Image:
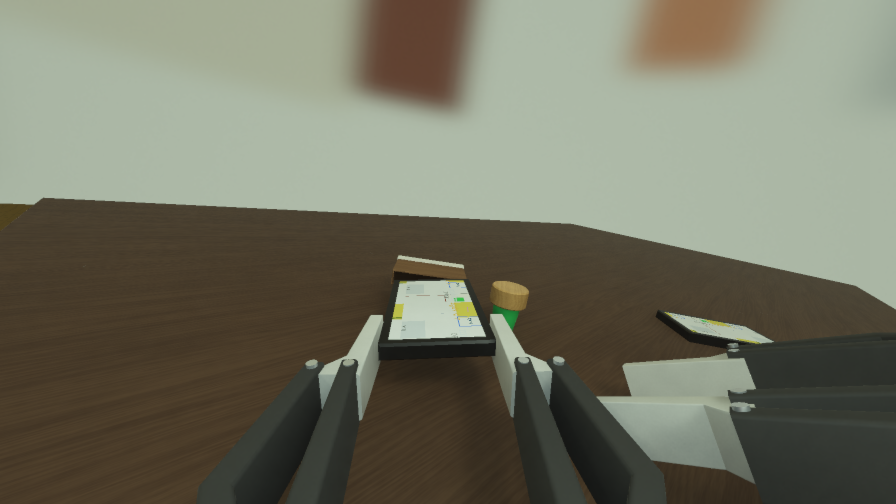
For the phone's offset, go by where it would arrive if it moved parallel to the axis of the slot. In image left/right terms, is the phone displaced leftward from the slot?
No
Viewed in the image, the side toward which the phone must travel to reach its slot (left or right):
Left
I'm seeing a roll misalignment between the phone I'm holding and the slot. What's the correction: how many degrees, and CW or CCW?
9° CW
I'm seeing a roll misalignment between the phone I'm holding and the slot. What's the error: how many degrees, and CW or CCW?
9° CCW
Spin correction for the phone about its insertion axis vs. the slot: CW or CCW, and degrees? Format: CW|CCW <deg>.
CW 9
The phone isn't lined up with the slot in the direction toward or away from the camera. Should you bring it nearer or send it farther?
Farther
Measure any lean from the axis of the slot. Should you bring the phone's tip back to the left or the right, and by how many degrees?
The right, 3°
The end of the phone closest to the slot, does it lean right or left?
It leans left.
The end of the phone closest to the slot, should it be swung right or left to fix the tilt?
It should be swung right.
